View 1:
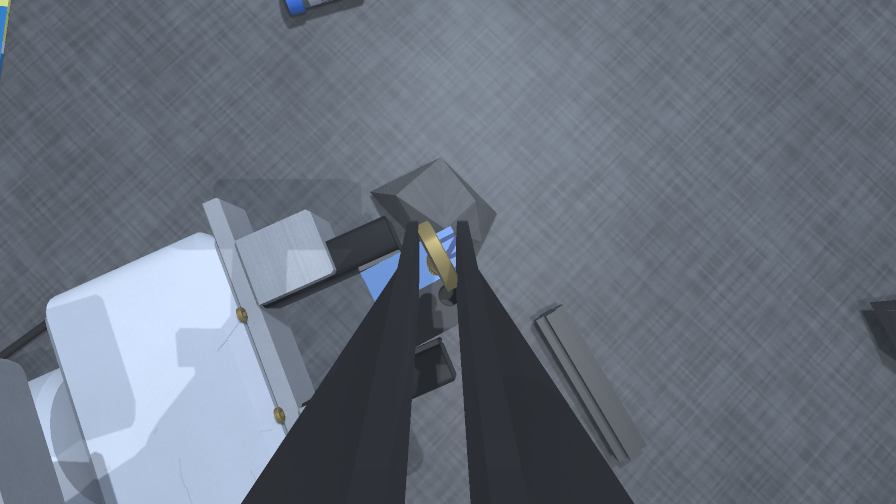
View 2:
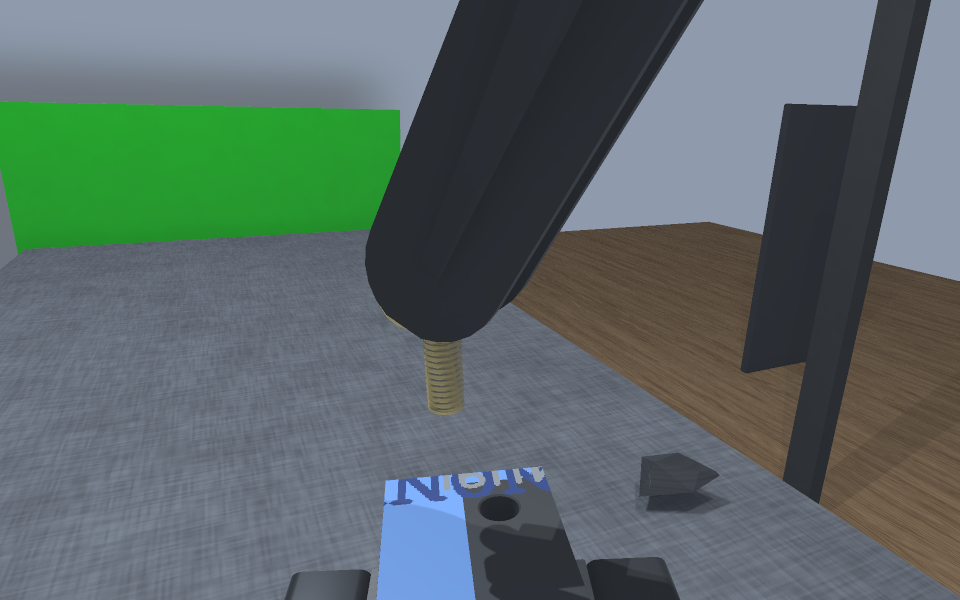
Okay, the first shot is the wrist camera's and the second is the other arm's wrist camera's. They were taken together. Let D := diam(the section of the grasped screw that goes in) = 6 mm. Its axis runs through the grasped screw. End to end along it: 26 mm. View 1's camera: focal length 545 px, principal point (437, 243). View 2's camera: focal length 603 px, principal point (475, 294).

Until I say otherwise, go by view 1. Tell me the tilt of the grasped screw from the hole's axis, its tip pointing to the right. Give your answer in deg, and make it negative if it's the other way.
0

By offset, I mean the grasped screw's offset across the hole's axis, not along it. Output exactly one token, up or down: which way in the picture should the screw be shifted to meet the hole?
down

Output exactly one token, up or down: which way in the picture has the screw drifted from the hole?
up
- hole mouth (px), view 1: (449, 294)
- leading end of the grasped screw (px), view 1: (437, 265)
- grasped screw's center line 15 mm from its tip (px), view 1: (437, 258)
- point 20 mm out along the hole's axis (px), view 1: (451, 289)
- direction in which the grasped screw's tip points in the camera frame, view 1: [0.00, 0.16, 0.99]
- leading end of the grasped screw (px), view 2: (446, 406)
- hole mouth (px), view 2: (499, 507)
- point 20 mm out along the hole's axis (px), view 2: (495, 400)
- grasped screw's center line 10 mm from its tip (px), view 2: (442, 348)
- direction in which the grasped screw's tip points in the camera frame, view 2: [0.04, 0.95, 0.30]
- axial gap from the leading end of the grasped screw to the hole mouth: 19.6 mm
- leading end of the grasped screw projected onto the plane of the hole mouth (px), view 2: (452, 511)
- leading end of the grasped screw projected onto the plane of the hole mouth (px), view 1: (437, 273)

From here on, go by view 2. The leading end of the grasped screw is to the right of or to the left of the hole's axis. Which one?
left

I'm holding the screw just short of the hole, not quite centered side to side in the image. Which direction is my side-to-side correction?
Rightward.
